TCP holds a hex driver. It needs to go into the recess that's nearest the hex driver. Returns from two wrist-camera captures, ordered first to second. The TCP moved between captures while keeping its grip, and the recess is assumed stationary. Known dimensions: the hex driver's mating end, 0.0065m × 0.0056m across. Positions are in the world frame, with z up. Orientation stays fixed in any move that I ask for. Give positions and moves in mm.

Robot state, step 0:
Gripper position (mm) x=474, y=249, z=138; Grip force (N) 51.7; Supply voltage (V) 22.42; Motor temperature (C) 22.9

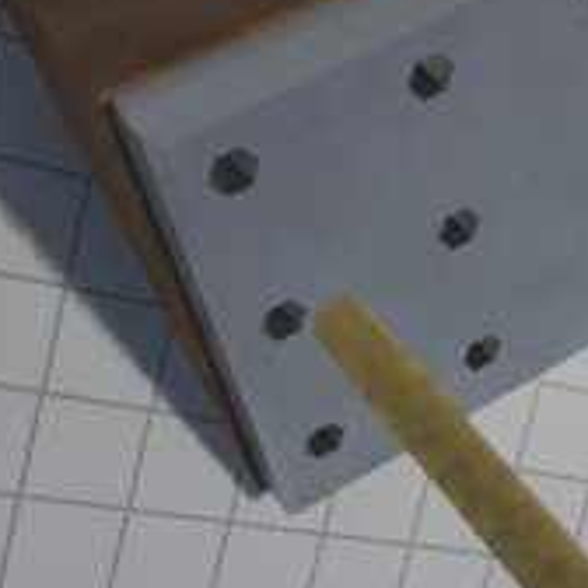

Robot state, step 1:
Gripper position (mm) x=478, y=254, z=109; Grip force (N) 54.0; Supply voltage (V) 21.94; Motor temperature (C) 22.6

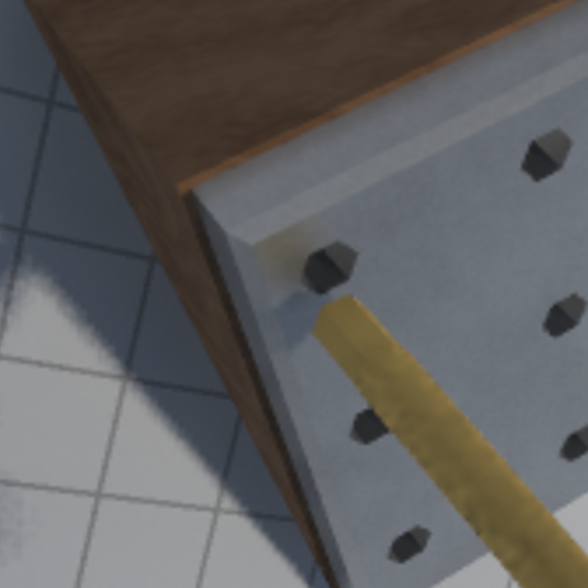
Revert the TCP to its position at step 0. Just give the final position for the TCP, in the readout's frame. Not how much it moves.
x=474, y=249, z=138
